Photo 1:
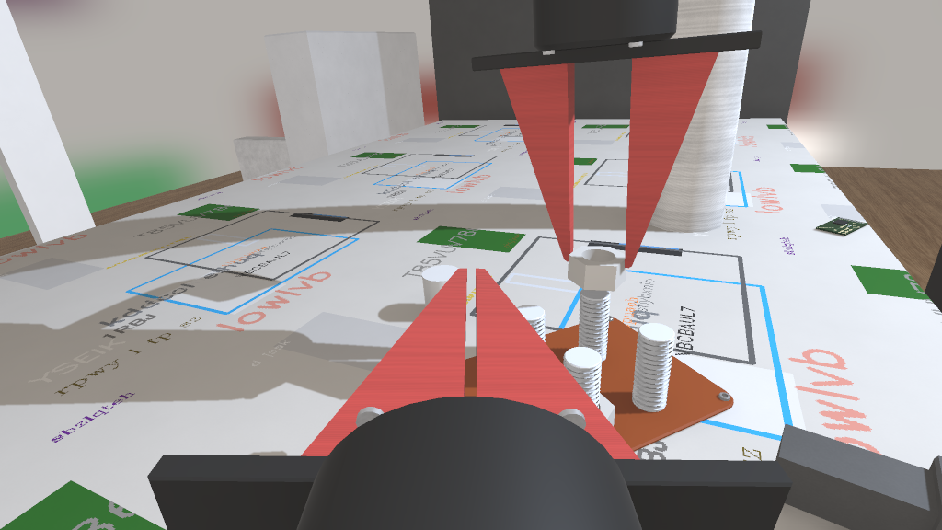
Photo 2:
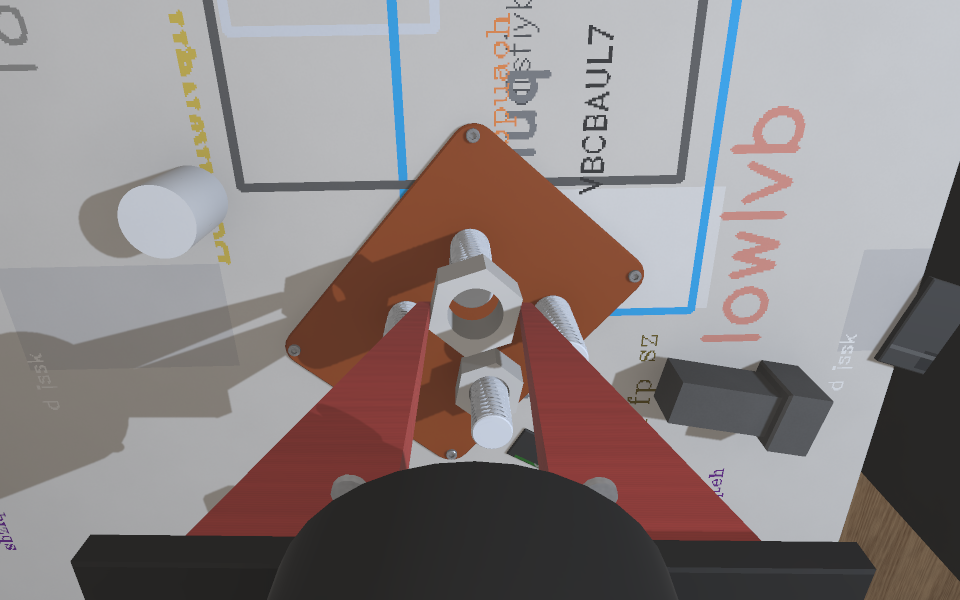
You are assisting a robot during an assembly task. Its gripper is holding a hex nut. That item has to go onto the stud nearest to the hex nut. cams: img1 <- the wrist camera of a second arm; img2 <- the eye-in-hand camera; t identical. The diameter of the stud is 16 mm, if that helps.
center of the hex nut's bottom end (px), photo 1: (596, 279)
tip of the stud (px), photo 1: (595, 292)
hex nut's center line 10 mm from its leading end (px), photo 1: (597, 261)
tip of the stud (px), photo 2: (471, 287)
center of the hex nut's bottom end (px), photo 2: (472, 296)
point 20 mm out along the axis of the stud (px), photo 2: (473, 313)
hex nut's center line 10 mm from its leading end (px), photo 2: (474, 309)
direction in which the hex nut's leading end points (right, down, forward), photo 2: [-0.06, -0.40, 0.92]
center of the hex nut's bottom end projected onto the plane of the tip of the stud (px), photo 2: (472, 287)
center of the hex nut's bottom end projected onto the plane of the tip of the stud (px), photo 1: (595, 292)
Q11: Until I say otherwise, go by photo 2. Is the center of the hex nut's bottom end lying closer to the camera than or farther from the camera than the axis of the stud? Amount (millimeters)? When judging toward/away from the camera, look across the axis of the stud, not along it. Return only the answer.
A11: closer, 0.2 mm
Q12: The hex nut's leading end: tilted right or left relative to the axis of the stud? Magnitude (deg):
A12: left, 2°
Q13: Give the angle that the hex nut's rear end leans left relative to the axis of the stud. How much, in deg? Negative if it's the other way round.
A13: -2
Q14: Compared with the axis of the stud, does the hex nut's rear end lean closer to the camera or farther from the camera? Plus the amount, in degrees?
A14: closer, 1°
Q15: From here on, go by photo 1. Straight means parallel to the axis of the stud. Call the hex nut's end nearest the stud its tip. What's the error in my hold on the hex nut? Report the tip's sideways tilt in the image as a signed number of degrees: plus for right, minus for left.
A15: -2°
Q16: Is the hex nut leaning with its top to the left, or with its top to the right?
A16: Top to the right
